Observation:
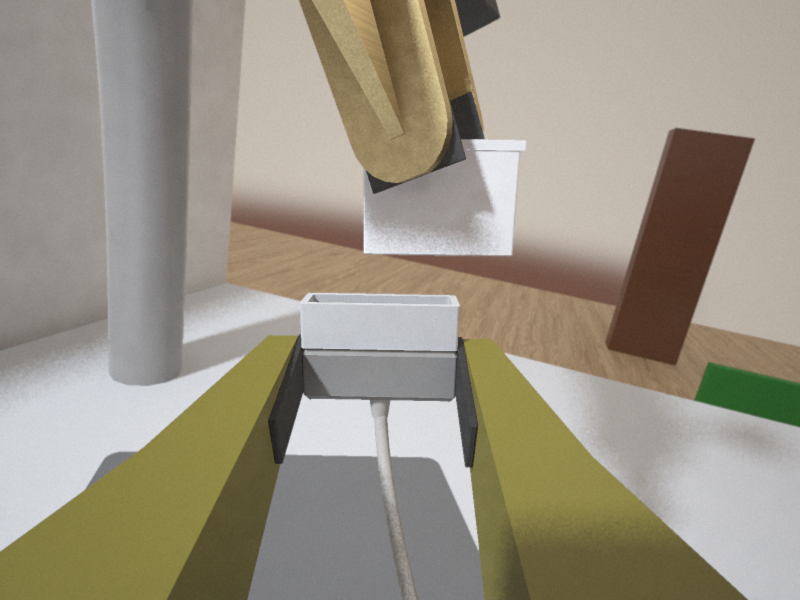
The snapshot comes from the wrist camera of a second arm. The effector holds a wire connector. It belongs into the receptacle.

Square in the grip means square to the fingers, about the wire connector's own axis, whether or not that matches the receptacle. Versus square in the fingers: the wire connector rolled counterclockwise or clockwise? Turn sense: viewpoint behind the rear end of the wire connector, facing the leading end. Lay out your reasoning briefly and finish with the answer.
Across its leading end, its midline runs from (364, 252) to (509, 254)
Square in the fingers, that would run from (373, 247) to (509, 259)
So it's rolled about 26° counterclockwise
Answer: counterclockwise
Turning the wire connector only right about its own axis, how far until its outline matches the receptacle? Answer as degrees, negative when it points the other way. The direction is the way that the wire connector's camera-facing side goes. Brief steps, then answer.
Across its leading end, its midline runs from (364, 252) to (509, 254)
Matched to the receptacle, that would run from (364, 251) to (509, 254)
So it's rolled about 1° right
Answer: -1
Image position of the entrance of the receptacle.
(380, 299)
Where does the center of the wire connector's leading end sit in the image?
(437, 253)
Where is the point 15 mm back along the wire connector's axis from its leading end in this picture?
(439, 183)
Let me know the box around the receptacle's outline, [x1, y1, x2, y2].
[307, 294, 452, 304]
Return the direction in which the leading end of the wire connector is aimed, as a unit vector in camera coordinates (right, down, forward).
[-0.02, 0.97, 0.26]
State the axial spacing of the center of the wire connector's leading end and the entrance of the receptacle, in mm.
11.4 mm
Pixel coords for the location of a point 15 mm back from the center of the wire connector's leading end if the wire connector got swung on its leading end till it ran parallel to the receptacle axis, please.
(439, 183)
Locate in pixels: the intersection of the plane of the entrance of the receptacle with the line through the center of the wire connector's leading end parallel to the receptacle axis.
(435, 302)
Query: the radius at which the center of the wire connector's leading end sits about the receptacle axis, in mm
12.8 mm
